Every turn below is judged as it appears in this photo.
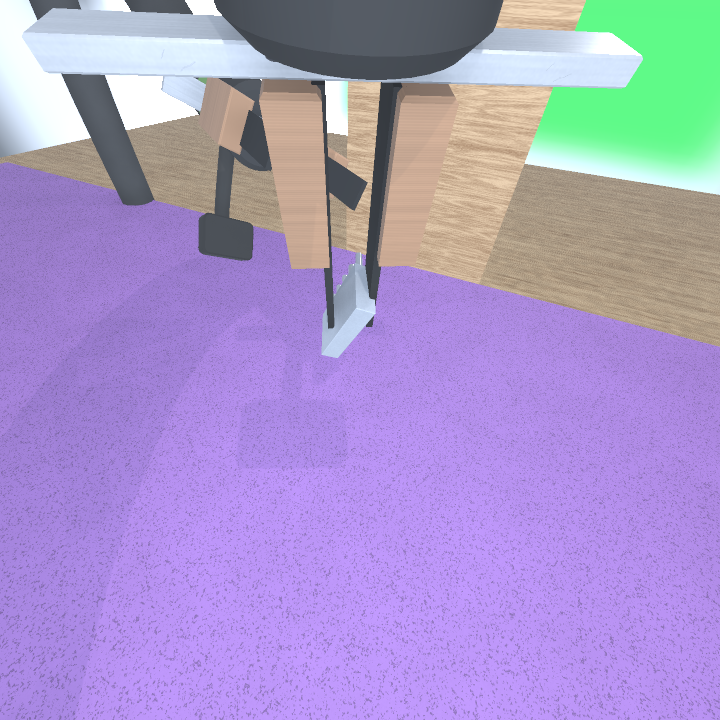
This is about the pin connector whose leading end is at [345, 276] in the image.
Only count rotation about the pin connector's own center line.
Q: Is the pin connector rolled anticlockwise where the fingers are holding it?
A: no

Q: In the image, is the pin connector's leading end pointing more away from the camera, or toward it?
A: away

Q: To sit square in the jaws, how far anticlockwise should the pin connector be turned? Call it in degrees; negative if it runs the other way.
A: 23
